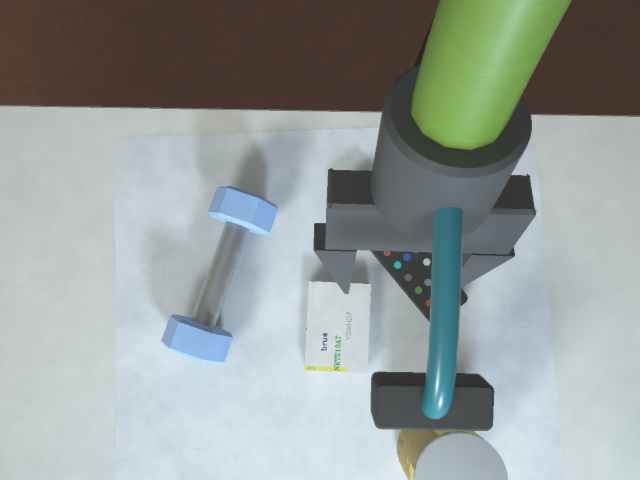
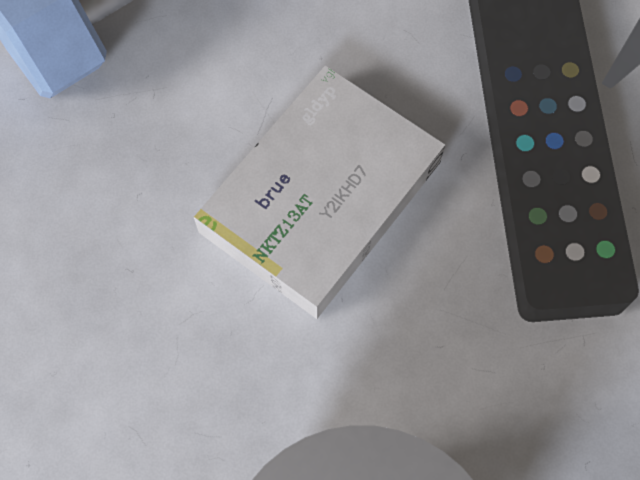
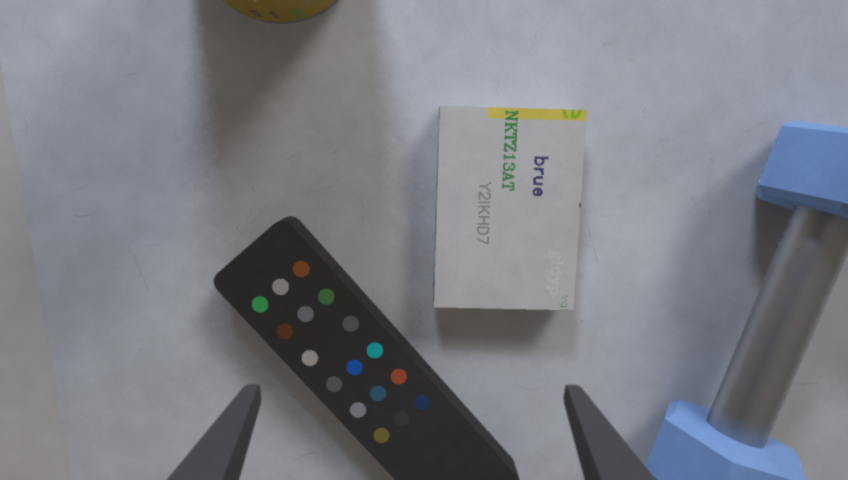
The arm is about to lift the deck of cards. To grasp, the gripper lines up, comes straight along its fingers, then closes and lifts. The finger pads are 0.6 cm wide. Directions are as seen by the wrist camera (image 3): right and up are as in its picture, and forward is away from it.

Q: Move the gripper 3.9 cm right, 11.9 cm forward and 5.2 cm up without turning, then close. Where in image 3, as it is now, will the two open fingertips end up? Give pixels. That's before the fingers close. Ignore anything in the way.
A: (423, 203) and (586, 204)

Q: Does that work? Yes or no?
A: Yes

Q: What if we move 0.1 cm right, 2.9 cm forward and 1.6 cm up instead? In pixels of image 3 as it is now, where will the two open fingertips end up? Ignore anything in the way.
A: (291, 311) and (543, 312)

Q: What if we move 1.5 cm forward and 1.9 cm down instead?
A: (276, 448) and (550, 448)
